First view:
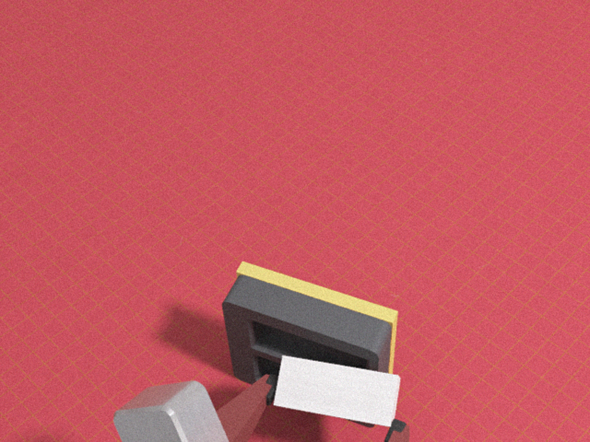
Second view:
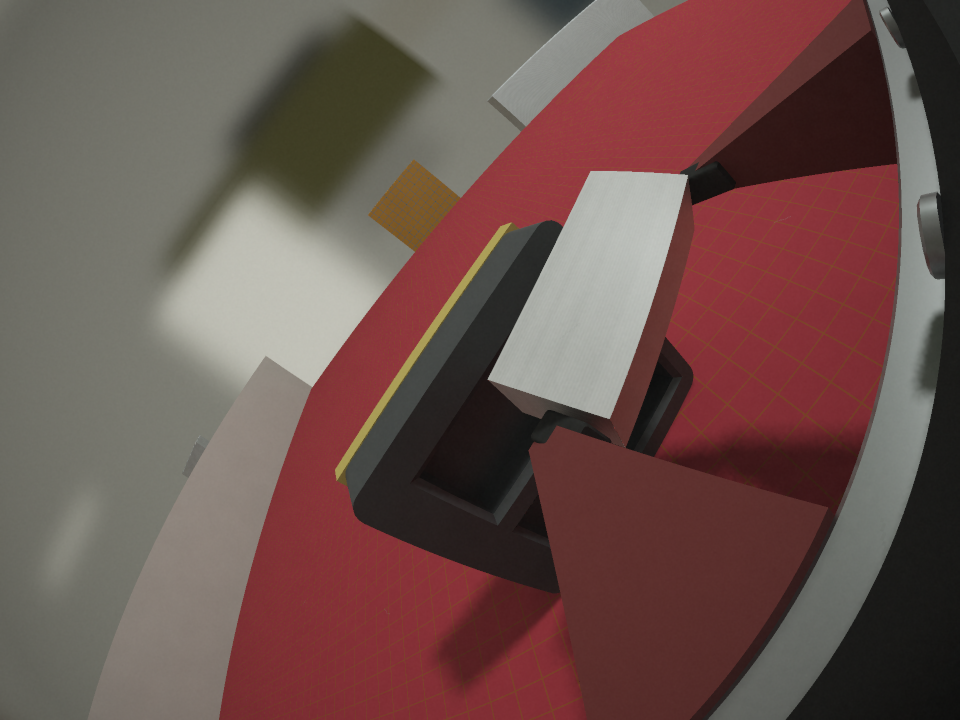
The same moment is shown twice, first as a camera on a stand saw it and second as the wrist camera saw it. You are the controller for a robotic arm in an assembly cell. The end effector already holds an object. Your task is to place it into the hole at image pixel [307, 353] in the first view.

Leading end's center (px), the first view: (341, 367)
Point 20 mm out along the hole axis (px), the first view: (292, 383)
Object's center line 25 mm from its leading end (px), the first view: (333, 416)
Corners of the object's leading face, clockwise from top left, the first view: (282, 355), (398, 375), (400, 378), (289, 359)
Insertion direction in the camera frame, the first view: [0.40, -0.69, 0.60]
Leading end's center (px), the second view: (561, 283)
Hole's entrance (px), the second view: (531, 393)
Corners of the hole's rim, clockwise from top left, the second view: (564, 260), (621, 317), (496, 517), (421, 480)
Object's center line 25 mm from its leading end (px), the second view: (665, 301)
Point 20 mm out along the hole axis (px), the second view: (578, 412)
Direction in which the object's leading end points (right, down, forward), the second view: [-0.78, -0.21, 0.59]
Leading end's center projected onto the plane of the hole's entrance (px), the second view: (540, 284)
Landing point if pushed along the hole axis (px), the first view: (348, 352)
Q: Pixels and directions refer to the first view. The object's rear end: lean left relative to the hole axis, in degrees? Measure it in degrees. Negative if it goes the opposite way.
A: -16
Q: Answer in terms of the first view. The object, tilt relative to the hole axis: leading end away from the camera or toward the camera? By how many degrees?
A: Toward, 25°
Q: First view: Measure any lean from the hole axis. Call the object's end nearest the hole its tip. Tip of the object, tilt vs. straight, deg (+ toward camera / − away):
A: 25°
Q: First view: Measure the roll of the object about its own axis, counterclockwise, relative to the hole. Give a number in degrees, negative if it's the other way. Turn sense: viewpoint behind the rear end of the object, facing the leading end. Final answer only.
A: 0
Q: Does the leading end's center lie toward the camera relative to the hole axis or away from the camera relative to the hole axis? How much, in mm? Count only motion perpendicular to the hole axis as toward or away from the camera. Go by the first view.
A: Toward, 20 mm
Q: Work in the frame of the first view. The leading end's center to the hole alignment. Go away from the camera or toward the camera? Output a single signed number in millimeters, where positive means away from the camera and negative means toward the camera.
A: 20
